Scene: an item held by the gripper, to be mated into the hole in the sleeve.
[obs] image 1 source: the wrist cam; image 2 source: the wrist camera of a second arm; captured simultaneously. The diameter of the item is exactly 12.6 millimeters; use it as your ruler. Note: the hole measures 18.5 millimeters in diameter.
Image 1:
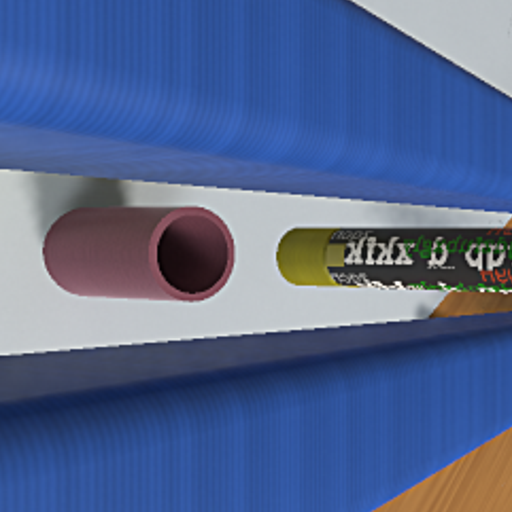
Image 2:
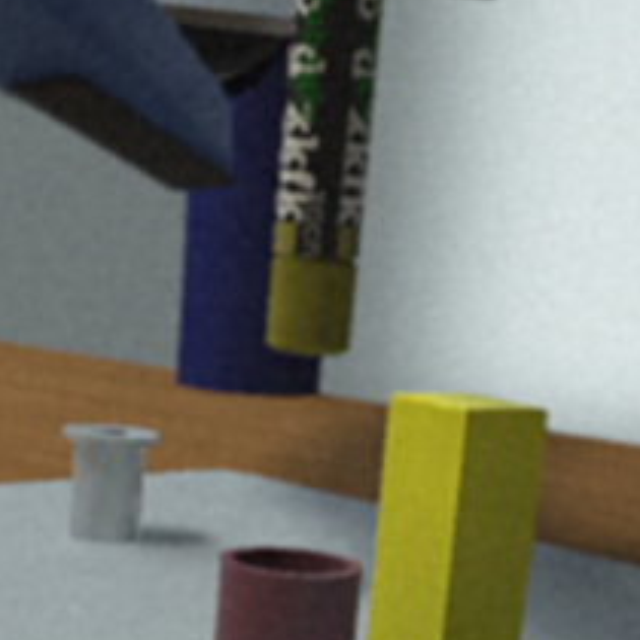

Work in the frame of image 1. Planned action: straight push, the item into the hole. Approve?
Yes. It's lined up and straight, so guide it straight in.
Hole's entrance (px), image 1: [194, 254]
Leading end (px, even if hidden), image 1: [296, 256]
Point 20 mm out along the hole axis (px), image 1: [259, 255]
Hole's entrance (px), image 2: [291, 561]
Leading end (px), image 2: [307, 351]
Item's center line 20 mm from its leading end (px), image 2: [319, 216]
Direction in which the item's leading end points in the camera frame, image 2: [-0.08, 0.97, 0.25]
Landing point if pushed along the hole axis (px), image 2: [289, 559]
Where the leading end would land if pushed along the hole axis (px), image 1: [189, 254]
